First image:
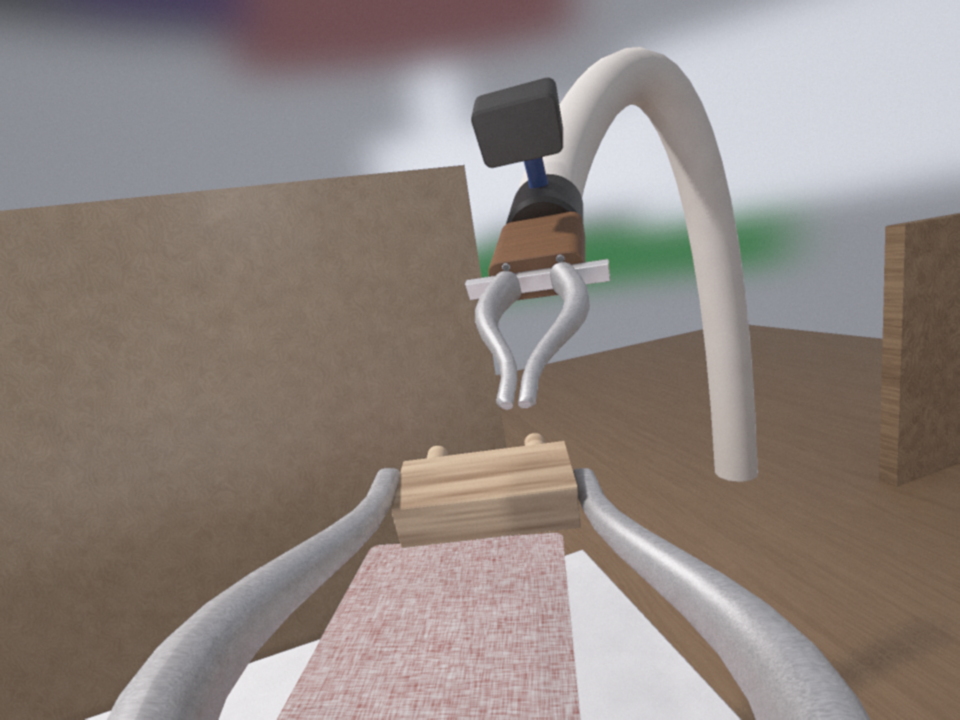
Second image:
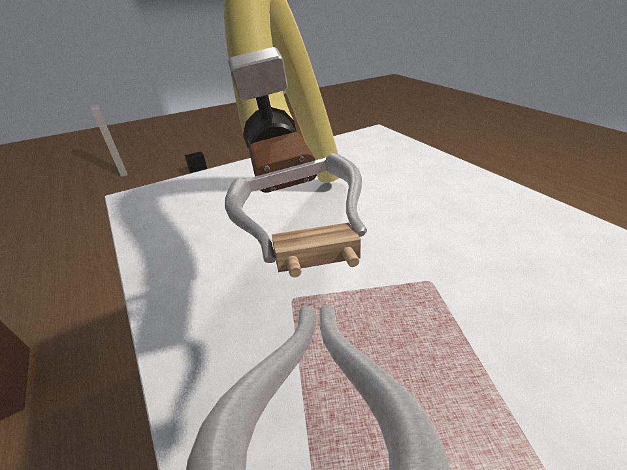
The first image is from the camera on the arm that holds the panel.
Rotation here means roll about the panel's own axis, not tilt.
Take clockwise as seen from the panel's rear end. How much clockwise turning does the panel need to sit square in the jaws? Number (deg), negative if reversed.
8
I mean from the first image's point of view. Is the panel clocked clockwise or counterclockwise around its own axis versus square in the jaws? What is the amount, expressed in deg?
8° counterclockwise
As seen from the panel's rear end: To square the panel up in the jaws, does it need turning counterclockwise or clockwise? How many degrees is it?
8° clockwise
